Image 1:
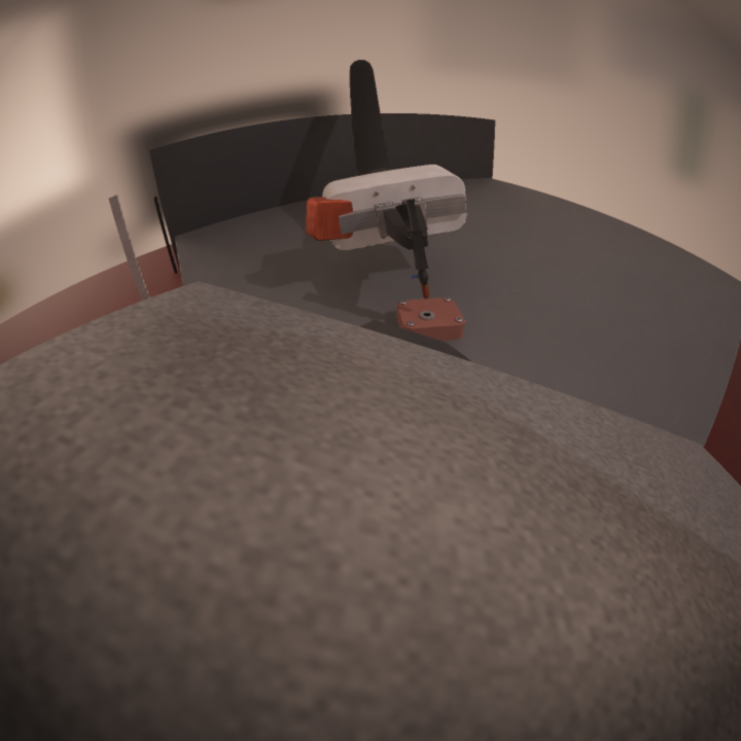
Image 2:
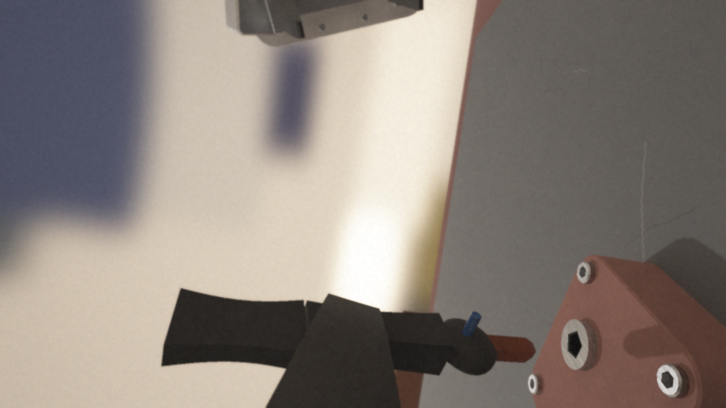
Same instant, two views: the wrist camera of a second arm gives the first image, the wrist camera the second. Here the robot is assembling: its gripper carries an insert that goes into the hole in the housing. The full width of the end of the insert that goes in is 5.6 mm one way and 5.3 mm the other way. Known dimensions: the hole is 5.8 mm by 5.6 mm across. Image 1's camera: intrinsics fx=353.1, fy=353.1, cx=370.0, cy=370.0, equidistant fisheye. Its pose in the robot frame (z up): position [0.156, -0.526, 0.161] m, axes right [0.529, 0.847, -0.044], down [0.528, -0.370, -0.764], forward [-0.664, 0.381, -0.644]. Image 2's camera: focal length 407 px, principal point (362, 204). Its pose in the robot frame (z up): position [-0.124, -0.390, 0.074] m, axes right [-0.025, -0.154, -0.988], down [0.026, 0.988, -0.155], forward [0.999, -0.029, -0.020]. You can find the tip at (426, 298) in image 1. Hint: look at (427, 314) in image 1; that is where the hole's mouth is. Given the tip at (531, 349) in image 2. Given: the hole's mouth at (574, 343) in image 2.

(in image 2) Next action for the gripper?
Swing the insert's tail end 3 degrees toward the top of the picture and 16 degrees further from the camera, pivoting on its tip. Shift the insert 2.8 mm toward the top of the picture and 3.4 mm further from the camera. Then guide it straight in.
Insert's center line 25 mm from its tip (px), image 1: (421, 267)
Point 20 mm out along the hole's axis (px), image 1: (428, 292)
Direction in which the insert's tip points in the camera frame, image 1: [0.20, 0.88, 0.44]
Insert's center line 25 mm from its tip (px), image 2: (435, 343)
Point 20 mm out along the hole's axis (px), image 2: (493, 331)
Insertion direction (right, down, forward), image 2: [0.99, 0.15, 0.02]
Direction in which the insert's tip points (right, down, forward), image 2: [0.94, 0.16, 0.30]
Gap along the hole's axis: 12.2 mm
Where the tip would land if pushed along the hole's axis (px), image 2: (582, 357)
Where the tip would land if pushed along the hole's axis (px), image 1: (425, 311)
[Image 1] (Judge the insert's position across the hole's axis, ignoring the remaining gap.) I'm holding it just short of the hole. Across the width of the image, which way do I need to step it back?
To the right.
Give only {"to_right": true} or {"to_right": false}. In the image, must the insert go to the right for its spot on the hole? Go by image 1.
{"to_right": true}
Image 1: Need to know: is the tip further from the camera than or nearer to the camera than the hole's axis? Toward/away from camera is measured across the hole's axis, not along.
Further
